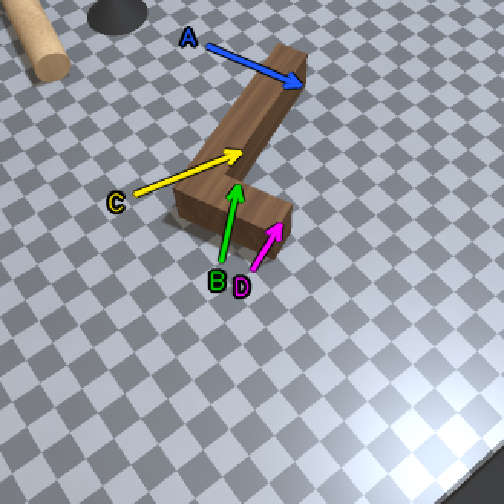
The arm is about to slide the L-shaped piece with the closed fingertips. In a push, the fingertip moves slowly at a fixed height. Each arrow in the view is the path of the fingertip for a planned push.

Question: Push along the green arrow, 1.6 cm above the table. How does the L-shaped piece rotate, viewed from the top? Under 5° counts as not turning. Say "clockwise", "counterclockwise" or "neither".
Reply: neither
